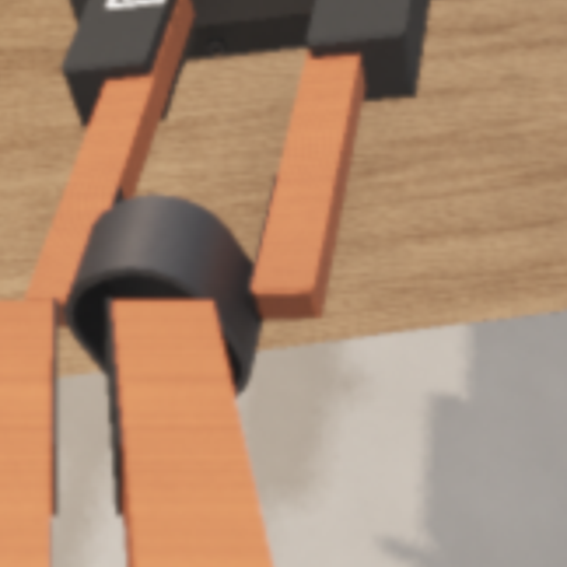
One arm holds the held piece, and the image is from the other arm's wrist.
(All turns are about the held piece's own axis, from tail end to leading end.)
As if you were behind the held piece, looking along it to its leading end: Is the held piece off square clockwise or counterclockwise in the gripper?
clockwise
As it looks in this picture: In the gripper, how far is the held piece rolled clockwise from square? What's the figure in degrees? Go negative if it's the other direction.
-17.0
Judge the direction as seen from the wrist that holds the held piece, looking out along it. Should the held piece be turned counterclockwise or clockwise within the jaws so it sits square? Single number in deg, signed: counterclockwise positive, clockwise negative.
17.0
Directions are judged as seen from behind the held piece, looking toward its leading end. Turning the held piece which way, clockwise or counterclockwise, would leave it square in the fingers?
counterclockwise
